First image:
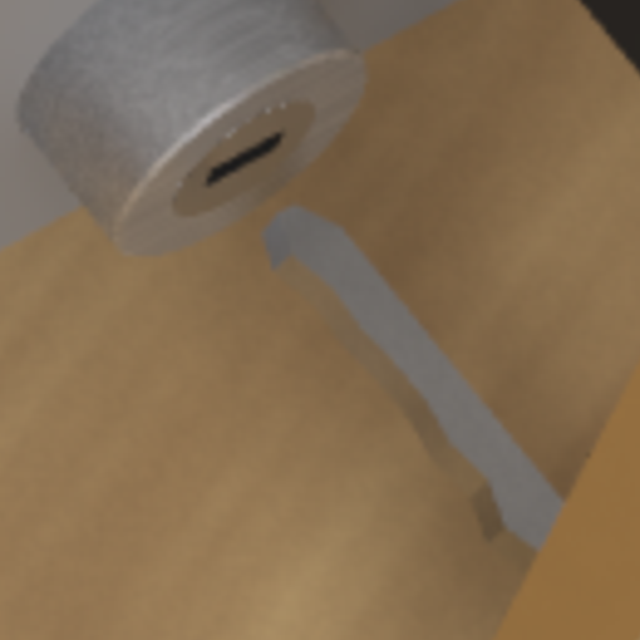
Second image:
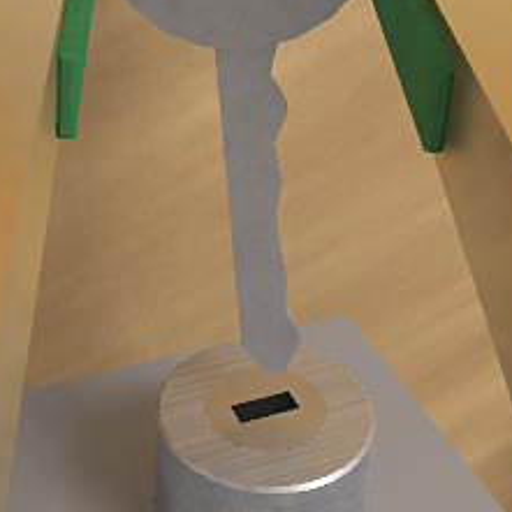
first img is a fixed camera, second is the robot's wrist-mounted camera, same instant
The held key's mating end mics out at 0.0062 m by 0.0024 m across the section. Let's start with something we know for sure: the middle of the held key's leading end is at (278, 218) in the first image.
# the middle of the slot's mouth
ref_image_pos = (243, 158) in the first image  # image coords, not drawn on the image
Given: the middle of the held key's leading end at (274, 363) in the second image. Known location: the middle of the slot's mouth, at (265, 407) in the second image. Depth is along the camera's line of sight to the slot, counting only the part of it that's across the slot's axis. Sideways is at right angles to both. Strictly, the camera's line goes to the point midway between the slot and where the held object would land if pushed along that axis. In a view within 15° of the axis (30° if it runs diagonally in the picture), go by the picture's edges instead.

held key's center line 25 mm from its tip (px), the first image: (502, 496)
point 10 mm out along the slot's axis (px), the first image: (328, 265)
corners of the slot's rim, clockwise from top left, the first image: (210, 169), (284, 128), (277, 147), (203, 187)
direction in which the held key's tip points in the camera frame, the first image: [-0.58, -0.77, 0.28]
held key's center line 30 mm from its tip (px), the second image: (251, 80)
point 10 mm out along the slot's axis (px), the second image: (269, 324)
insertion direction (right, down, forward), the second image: [-0.01, 0.93, 0.37]
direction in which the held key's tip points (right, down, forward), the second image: [0.09, 0.95, 0.28]
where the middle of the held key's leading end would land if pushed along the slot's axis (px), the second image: (272, 405)
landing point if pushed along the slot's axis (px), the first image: (234, 163)
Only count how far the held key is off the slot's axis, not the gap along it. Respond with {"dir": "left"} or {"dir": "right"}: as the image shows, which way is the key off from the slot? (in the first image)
{"dir": "left"}
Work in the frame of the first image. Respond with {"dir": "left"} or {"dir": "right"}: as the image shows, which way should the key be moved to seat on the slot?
{"dir": "right"}
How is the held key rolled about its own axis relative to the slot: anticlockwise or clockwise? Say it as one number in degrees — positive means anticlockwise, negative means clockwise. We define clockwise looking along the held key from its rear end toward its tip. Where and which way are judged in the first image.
-21
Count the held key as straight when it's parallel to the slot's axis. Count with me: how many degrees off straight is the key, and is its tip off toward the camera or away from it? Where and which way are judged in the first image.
8 degrees, toward the camera.
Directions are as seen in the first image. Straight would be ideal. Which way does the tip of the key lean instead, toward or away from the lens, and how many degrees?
Toward the lens, 8°
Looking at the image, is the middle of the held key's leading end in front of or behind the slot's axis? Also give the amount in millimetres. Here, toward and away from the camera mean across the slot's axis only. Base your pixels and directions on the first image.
in front, 0.4 mm
